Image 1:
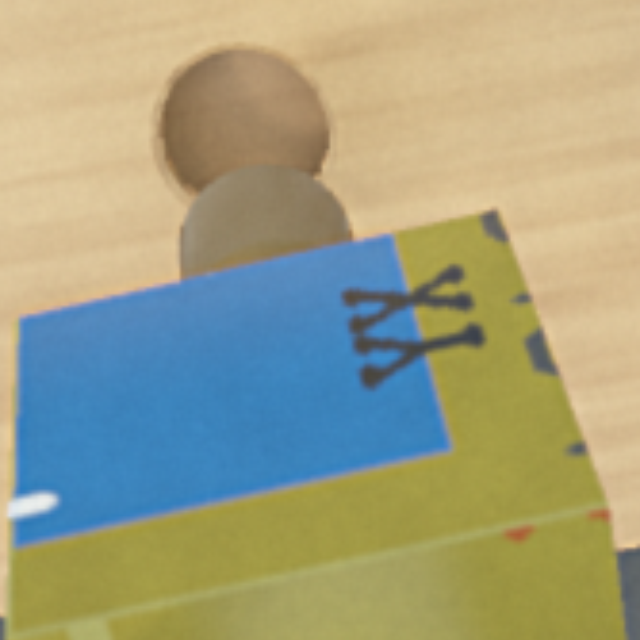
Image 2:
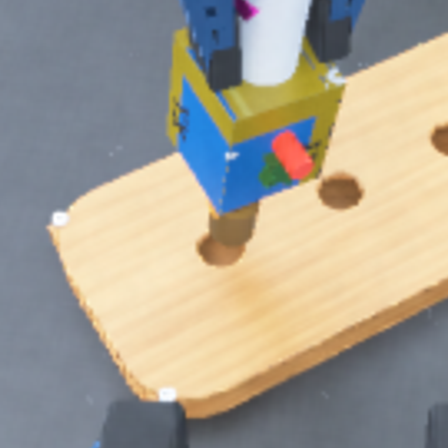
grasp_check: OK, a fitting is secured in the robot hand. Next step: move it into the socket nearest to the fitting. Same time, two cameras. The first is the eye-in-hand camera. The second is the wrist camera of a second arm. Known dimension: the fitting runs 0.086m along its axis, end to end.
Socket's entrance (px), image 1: (243, 139)
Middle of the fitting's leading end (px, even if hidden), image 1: (265, 246)
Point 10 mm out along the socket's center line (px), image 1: (233, 189)
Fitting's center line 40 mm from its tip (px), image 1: (320, 562)
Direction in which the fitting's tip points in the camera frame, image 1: [-0.12, -0.66, 0.74]
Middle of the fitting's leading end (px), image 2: (230, 228)
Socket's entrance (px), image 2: (221, 246)
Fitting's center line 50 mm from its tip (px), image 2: (255, 90)
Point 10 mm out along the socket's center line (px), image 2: (219, 223)
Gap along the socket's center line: 11 mm
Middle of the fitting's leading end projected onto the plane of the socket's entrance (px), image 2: (232, 254)
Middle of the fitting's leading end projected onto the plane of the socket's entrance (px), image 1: (275, 186)
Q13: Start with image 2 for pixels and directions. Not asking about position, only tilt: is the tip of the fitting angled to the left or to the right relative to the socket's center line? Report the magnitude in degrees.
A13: Left, 8°
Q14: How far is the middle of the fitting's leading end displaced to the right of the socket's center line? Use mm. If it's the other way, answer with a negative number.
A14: 3
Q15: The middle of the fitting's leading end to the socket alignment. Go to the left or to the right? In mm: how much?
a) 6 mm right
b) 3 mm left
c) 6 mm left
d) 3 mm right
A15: b
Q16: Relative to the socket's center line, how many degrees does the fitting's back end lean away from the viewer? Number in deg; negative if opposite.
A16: -1
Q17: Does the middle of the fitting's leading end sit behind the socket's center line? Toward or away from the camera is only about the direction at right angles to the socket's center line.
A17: No
